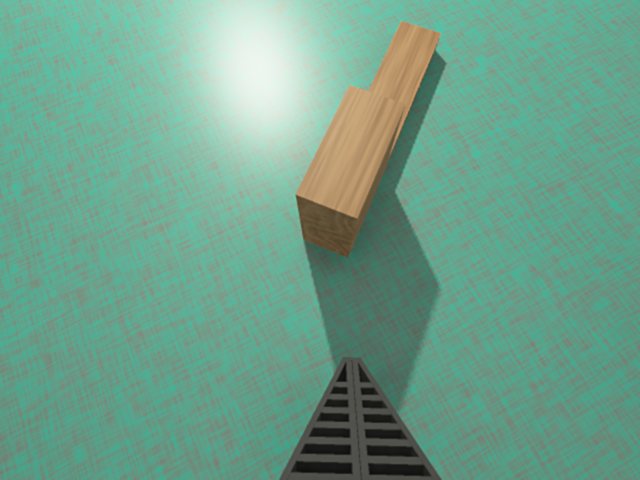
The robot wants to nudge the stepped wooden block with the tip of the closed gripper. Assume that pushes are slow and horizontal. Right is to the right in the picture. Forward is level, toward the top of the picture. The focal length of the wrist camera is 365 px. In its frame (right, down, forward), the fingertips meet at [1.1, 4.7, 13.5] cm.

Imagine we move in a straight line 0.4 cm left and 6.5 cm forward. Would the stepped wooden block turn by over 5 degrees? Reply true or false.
false
